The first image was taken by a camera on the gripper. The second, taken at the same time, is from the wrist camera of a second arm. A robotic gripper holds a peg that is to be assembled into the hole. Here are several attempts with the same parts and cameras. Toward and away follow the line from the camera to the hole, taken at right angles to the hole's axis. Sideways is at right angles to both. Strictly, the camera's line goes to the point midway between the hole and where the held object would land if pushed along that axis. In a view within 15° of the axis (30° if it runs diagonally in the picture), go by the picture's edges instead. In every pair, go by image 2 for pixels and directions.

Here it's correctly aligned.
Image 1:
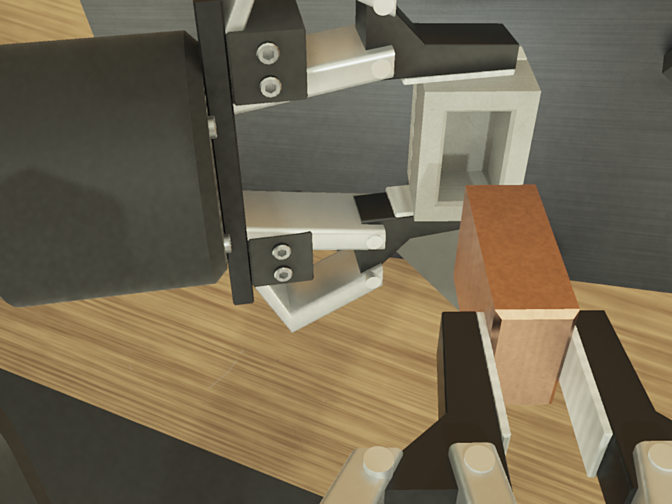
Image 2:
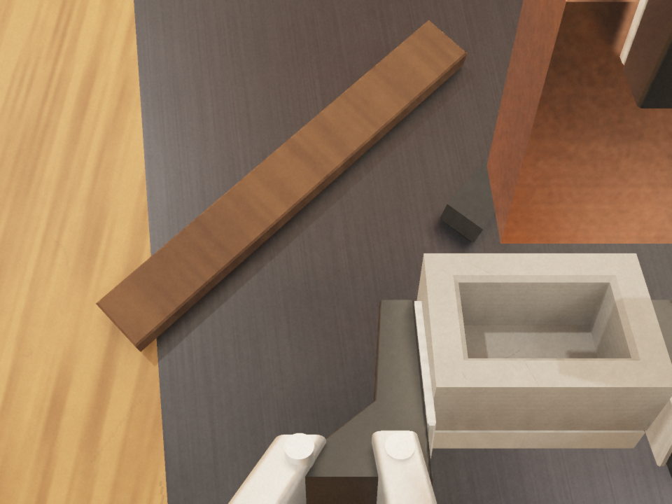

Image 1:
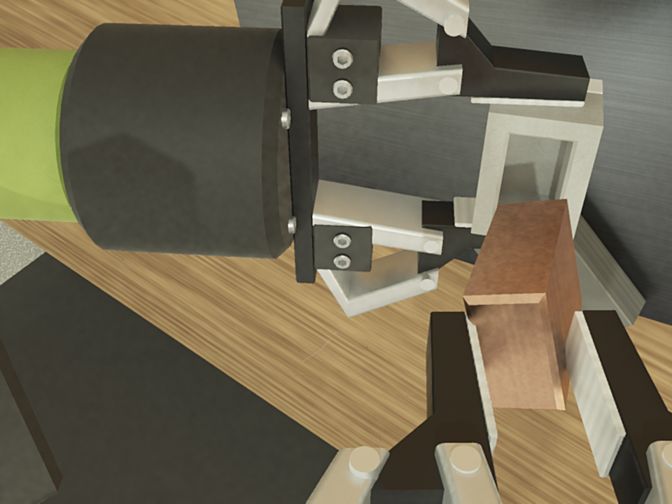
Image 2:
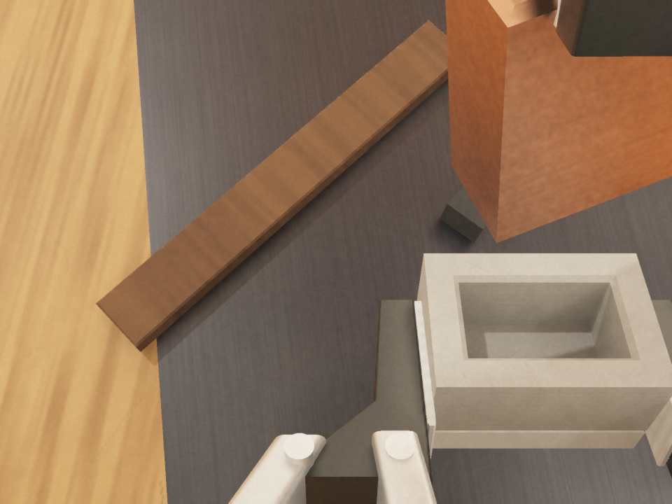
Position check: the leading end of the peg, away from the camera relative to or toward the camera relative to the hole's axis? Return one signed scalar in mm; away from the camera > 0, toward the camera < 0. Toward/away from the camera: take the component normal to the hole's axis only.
1.2

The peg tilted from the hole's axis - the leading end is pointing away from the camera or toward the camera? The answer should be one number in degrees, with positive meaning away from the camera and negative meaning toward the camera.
9
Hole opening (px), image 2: (542, 315)
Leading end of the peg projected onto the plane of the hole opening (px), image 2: (517, 300)
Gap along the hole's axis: 30.8 mm

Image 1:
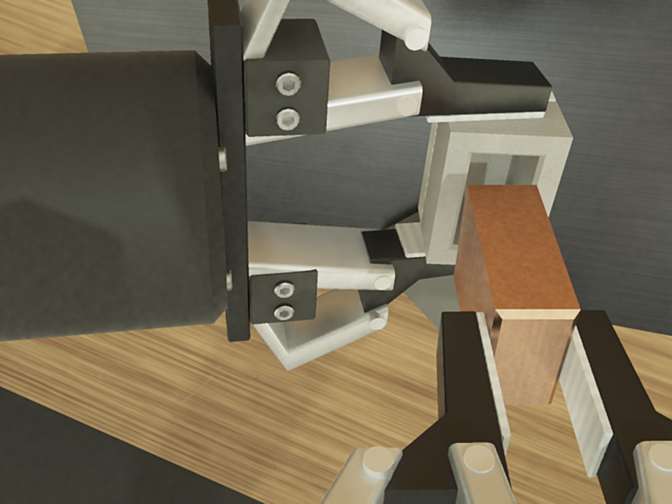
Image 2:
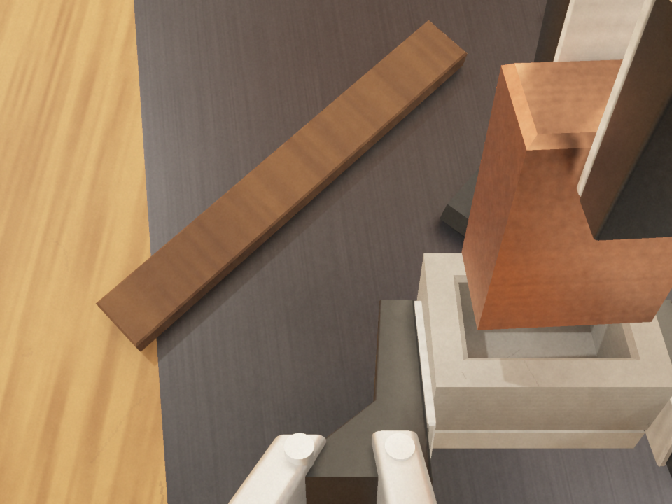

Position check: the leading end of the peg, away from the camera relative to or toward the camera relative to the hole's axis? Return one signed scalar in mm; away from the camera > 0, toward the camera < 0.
-3.2

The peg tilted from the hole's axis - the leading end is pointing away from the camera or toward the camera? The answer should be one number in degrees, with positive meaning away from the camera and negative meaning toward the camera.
0
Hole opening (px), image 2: (542, 315)
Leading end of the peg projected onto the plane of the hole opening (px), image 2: (536, 329)
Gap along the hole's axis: 11.3 mm

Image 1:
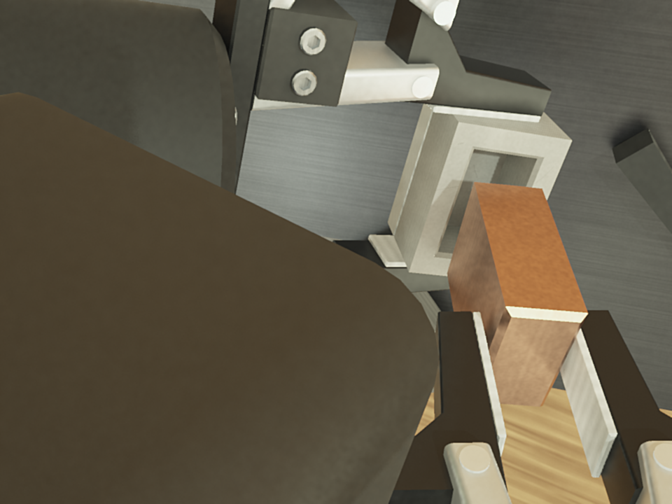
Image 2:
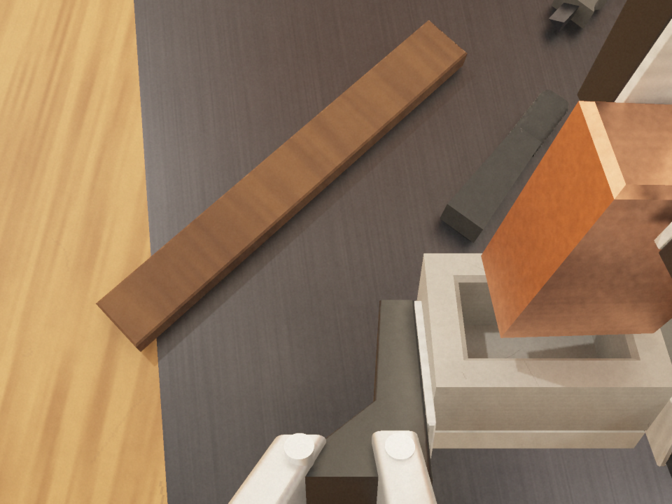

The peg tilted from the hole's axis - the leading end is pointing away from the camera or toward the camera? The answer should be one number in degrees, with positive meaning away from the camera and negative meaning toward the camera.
2
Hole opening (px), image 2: (542, 315)
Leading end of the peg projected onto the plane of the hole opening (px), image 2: (554, 318)
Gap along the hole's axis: 6.1 mm

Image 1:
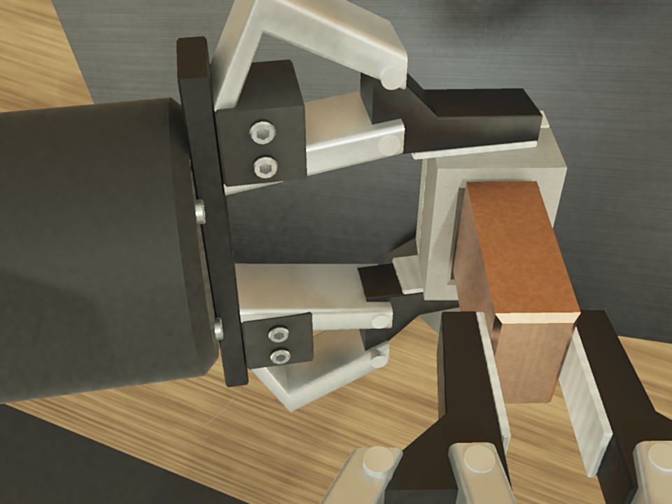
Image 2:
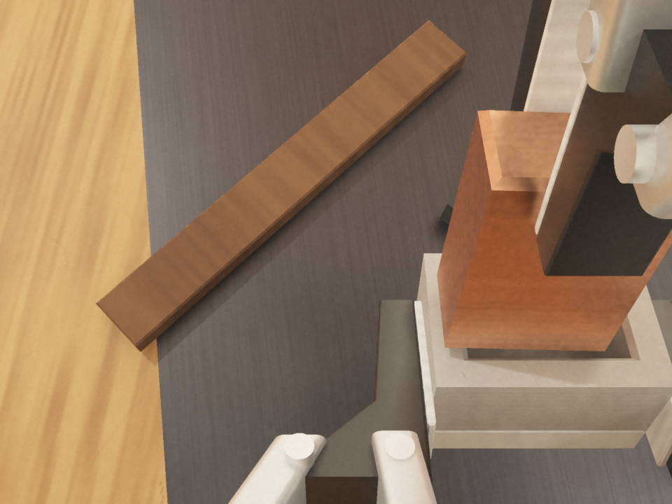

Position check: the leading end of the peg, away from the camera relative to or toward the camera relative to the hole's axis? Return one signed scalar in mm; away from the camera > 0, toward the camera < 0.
-2.4

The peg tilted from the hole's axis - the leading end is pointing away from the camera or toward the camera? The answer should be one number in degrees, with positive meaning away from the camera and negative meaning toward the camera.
-1
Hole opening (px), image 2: (542, 315)
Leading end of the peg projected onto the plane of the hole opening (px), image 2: (515, 317)
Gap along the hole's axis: 0.7 mm
